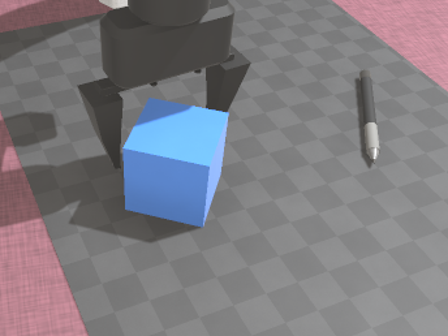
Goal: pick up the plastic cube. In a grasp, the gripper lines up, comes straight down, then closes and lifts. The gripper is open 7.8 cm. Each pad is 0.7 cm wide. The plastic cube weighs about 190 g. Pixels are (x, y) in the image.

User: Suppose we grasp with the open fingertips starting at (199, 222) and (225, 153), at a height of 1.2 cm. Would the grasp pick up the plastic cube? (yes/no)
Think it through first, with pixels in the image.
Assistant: Way in: clear.
The fingers overlap it by 4.8 cm from their tips.
Width at the pads: 5.9 cm
Once gripped, the pads press on it head-on.
Weight: about 190 g
Center of mass: (176, 162), 2.9 cm horizontally from the middle of where it's gripped
The pads can hold that.
Answer: yes
